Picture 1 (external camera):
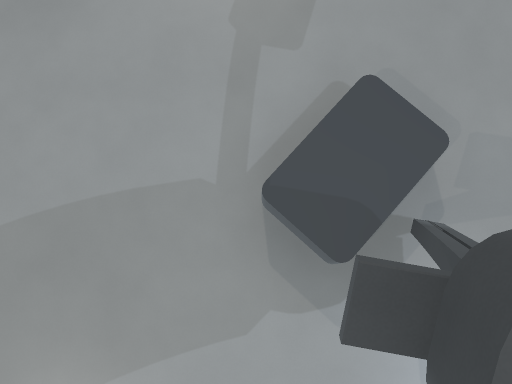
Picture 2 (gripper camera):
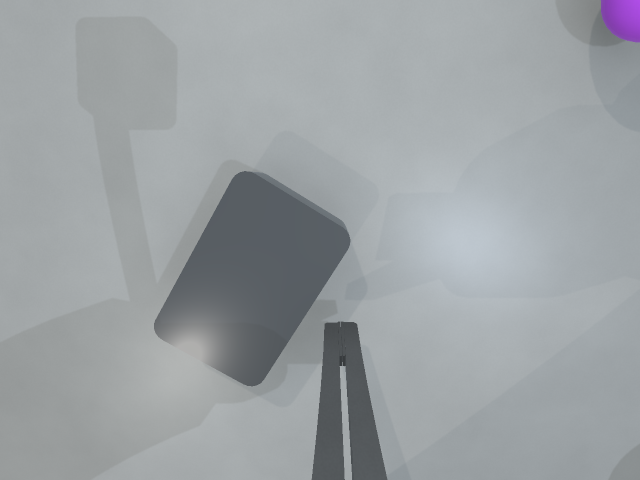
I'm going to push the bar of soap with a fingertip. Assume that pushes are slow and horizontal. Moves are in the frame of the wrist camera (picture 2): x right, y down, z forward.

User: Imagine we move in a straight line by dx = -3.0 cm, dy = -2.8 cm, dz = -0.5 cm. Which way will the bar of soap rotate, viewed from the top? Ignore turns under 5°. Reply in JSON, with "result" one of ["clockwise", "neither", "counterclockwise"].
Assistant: {"result": "counterclockwise"}

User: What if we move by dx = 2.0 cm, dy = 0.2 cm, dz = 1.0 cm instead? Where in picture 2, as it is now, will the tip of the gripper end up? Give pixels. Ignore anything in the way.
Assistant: (376, 326)

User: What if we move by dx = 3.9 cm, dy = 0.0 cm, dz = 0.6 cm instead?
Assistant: (413, 323)
